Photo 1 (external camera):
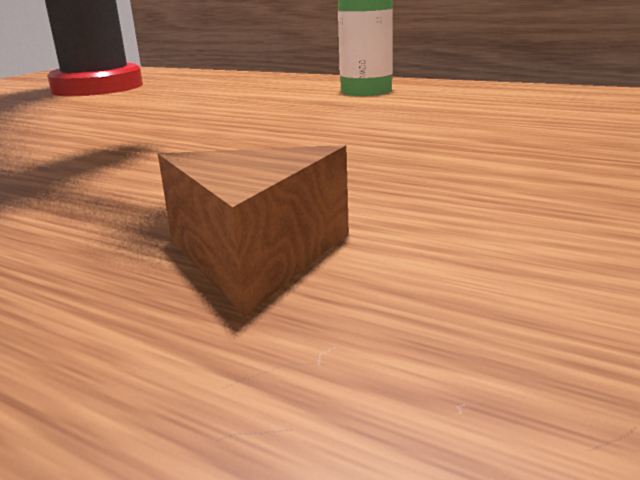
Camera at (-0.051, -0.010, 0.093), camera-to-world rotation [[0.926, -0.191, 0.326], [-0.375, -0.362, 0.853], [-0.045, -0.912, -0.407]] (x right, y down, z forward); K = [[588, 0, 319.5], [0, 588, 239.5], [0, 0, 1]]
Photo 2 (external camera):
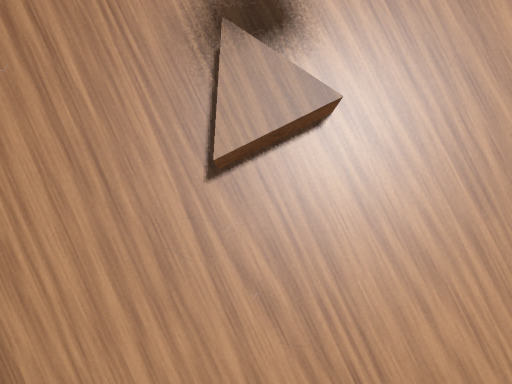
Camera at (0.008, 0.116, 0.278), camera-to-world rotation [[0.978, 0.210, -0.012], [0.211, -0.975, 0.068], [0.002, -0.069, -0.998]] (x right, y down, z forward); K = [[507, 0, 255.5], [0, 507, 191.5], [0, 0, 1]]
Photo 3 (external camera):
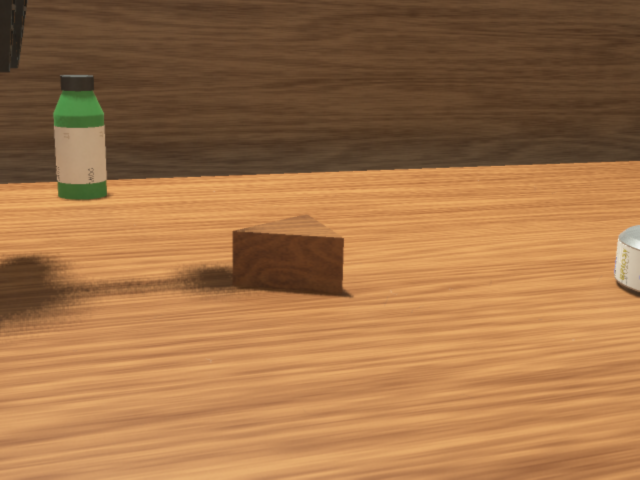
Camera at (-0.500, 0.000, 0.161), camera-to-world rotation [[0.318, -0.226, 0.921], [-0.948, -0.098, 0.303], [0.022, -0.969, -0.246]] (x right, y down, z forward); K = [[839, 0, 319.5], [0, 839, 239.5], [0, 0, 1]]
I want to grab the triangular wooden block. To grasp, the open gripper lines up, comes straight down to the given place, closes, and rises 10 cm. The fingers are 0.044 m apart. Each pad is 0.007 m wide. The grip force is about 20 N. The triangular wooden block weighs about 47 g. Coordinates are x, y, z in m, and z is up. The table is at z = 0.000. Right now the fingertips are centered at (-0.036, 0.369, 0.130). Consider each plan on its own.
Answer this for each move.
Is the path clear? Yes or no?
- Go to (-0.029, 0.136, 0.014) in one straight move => No
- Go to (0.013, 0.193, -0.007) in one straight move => No
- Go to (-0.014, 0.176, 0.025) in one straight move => No
